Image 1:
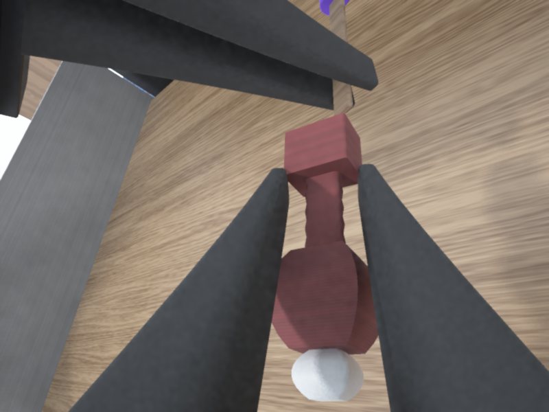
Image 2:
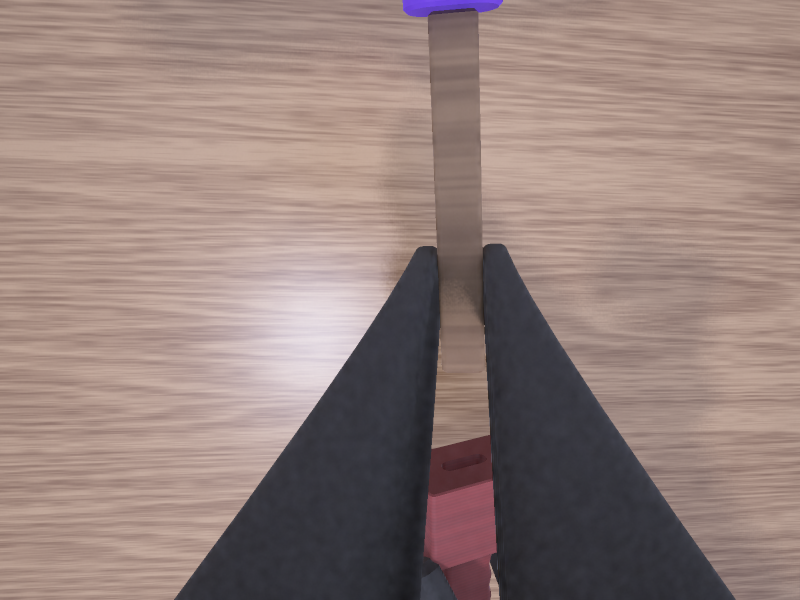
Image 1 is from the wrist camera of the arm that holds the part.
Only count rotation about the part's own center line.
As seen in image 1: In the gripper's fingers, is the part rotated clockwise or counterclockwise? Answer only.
counterclockwise
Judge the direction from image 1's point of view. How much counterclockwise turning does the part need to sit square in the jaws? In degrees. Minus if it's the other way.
-22.6
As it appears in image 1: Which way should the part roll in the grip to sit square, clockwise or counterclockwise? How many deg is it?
clockwise, 22.6°
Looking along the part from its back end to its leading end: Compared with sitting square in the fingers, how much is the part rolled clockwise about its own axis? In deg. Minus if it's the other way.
-22.6
